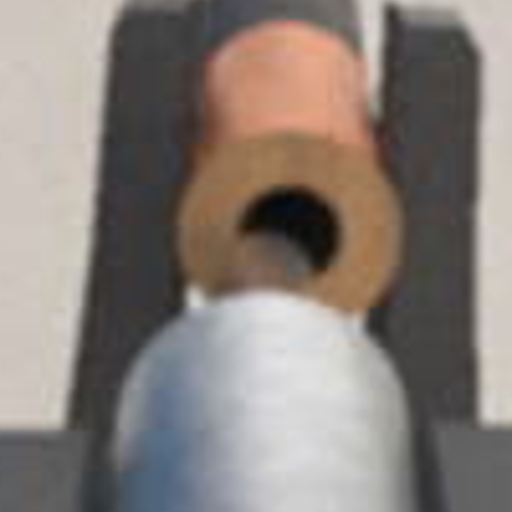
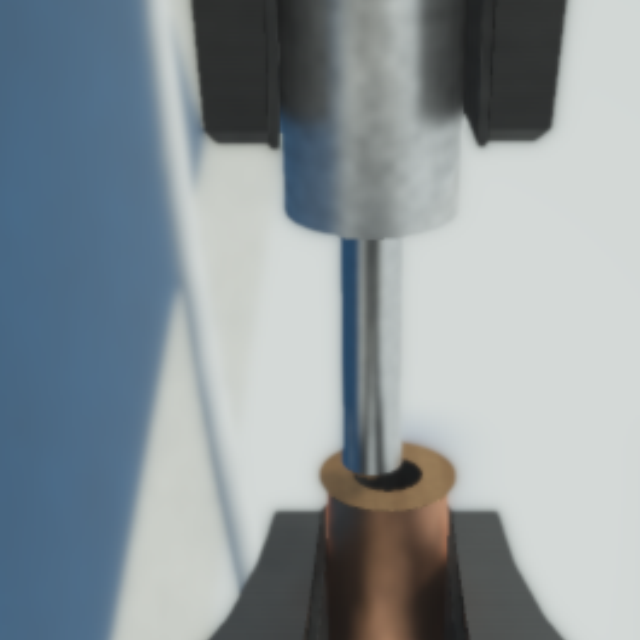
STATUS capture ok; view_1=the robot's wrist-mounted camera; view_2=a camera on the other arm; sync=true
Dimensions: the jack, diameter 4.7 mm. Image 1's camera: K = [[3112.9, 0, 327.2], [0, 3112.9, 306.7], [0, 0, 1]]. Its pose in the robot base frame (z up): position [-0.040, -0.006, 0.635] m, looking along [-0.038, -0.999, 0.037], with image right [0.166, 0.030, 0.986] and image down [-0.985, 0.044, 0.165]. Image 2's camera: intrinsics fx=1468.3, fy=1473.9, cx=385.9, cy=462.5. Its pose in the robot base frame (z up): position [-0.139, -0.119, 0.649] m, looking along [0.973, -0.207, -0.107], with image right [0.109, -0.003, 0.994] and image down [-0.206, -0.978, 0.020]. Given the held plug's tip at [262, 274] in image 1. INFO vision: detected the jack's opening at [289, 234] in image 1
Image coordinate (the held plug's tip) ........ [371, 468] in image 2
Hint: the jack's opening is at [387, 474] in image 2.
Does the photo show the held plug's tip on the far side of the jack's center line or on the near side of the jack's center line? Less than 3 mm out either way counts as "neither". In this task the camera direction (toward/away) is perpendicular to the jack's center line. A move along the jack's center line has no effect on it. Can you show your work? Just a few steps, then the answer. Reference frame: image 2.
Image 2: tip at [371, 468], jack at [387, 474]
Image 1: tip at [262, 274], jack at [289, 234]
Let g be the gap along the axis, d the offset away from image 2's camera, and s the offset to the right in image 2
s ≈ -1.1 mm
In image 2 it looks 0.4 mm out along the axis: 0.86 g + 0.51 d = 0.4
In image 1 it looks 1.6 mm out along the axis: 0.33 g - 0.94 d + 0.09 s = 1.6
Solving: g = 1.3 mm, d = -1.4 mm
=> neither
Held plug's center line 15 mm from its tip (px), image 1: [262, 401]
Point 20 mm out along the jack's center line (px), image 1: [296, 412]
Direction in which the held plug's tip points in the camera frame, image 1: [-0.02, -0.33, 0.94]
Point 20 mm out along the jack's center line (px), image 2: [391, 191]
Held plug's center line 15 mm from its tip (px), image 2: [371, 255]
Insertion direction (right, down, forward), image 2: [-0.01, 0.87, 0.50]
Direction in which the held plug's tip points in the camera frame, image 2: [-0.01, 0.87, 0.48]
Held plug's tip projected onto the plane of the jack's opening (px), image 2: [371, 484]
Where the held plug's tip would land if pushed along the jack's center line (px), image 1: [262, 263]
